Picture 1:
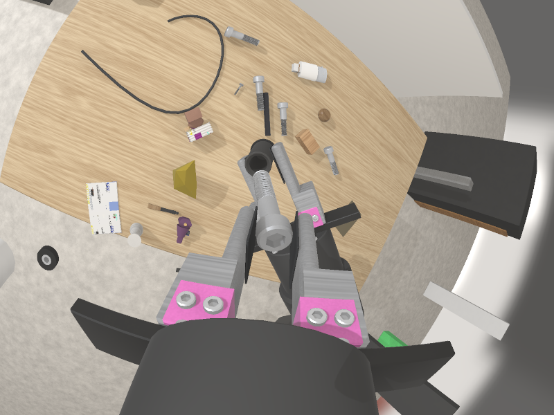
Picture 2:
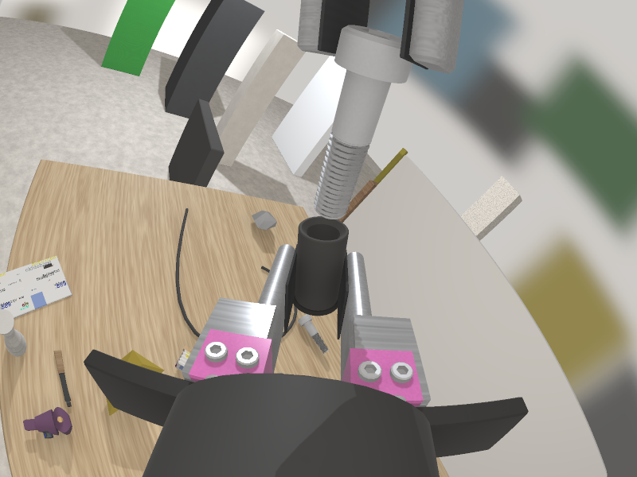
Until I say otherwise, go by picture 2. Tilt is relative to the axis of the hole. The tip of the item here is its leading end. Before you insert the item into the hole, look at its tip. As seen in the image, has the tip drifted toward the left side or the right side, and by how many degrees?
The left side, 7.2 degrees
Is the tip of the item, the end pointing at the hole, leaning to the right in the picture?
No
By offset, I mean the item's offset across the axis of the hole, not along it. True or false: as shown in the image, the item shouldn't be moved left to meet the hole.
False
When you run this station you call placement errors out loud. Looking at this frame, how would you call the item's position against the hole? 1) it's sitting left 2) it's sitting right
2
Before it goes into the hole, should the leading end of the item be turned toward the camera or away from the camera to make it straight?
toward
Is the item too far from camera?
No
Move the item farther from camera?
Yes
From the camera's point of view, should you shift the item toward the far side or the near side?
The far side
